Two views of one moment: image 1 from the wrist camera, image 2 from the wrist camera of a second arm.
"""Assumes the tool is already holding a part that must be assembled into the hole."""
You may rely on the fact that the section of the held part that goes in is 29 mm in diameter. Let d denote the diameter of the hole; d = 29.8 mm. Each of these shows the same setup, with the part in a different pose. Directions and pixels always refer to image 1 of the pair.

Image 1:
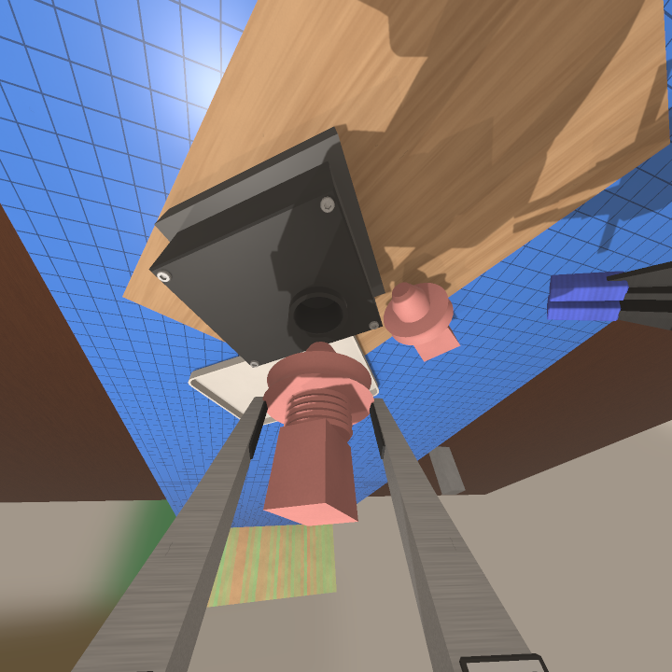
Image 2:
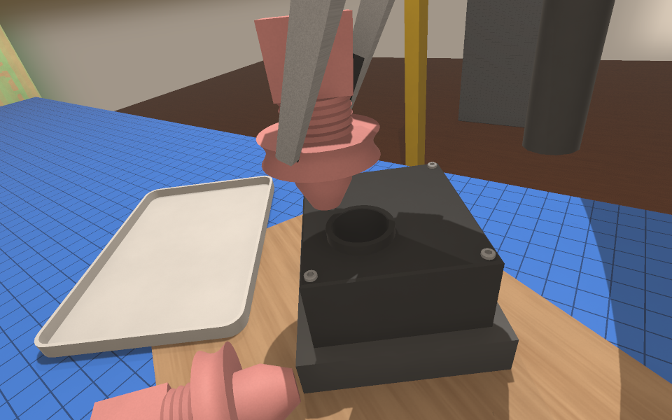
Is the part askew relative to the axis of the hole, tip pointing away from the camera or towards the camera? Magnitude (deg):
Away, 0.3°

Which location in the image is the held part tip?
(320, 349)

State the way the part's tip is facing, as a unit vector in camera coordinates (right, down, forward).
[-0.02, -0.71, 0.70]

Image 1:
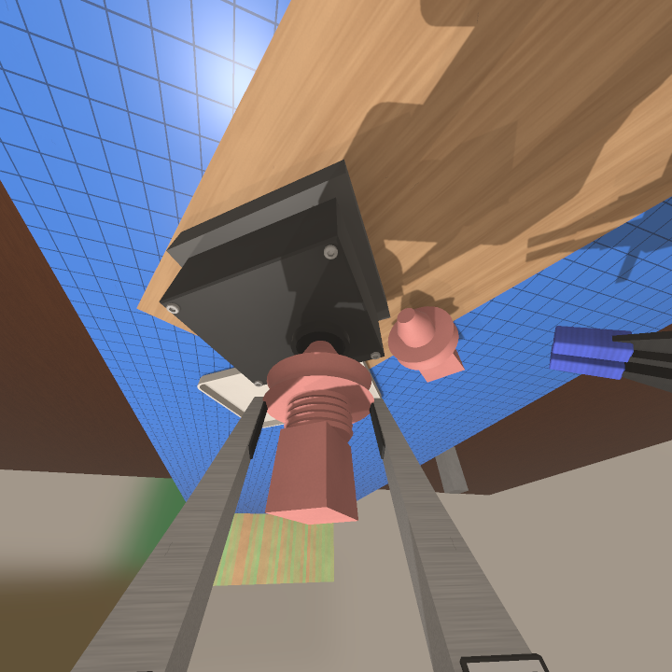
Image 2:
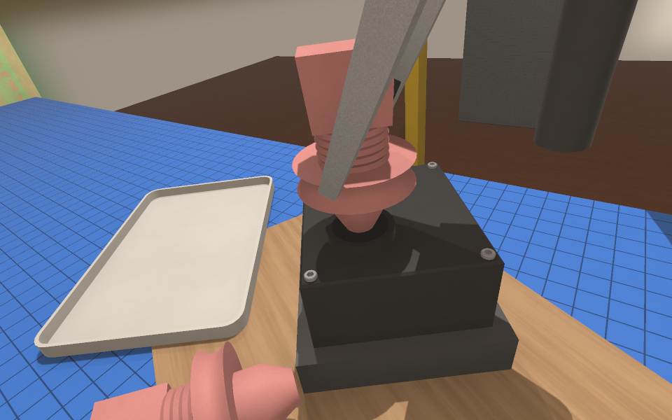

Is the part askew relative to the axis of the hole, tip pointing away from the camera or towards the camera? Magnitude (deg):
0.0°

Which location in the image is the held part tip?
(320, 348)

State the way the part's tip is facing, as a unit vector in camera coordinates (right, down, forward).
[-0.02, -0.74, 0.67]

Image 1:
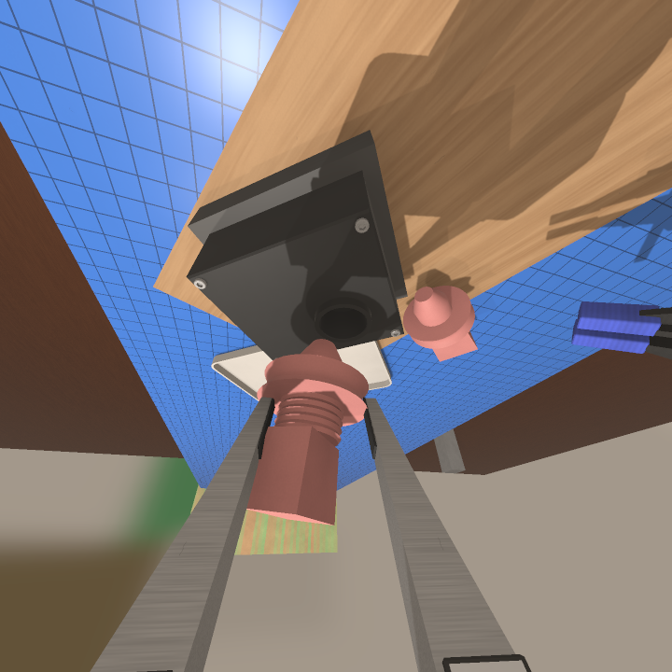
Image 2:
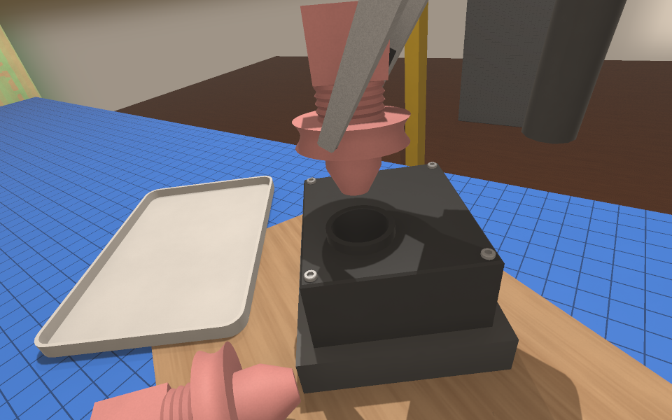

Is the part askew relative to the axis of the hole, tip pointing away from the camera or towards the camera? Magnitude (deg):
Towards, 0.3°

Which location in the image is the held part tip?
(323, 346)

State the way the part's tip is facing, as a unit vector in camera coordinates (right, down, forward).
[0.12, -0.78, 0.62]

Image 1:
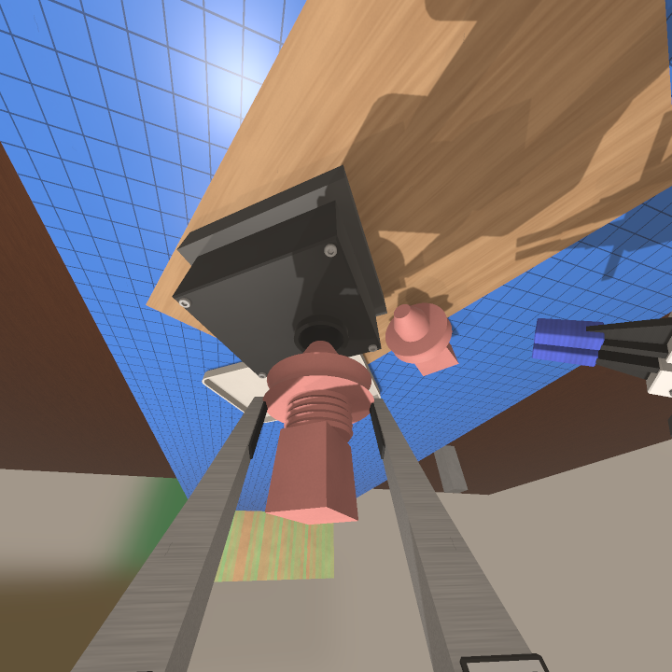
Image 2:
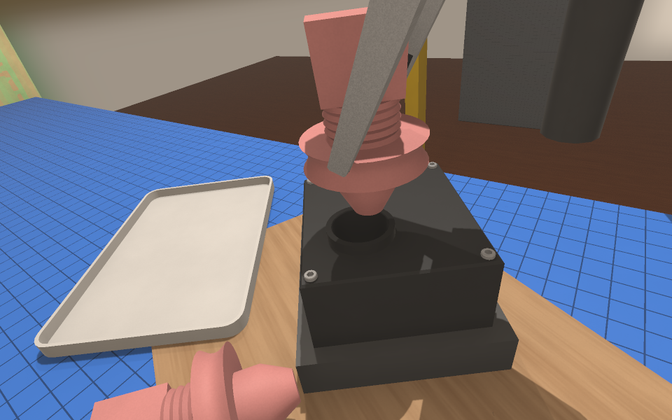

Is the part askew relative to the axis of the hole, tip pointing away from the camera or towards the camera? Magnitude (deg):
0.0°

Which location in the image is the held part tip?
(320, 348)

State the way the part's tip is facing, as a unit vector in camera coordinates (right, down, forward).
[-0.02, -0.74, 0.67]

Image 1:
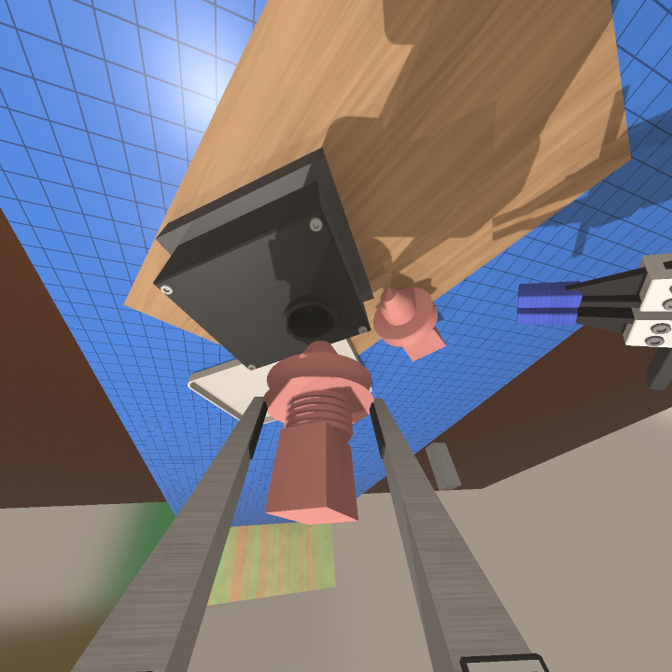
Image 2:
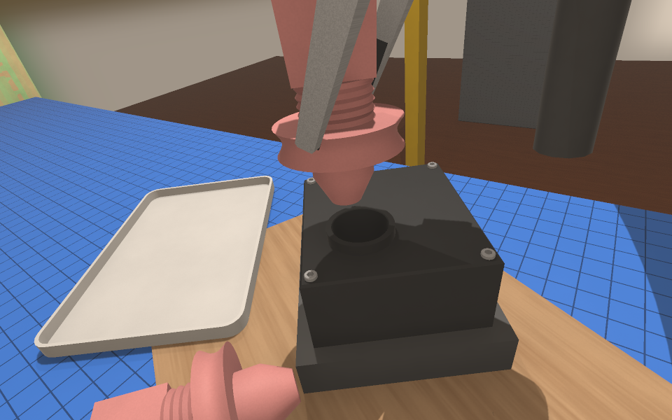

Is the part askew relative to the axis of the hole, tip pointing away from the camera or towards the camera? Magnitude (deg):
Towards, 1.6°

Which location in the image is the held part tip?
(320, 348)

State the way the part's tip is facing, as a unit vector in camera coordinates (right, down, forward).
[-0.02, -0.74, 0.67]
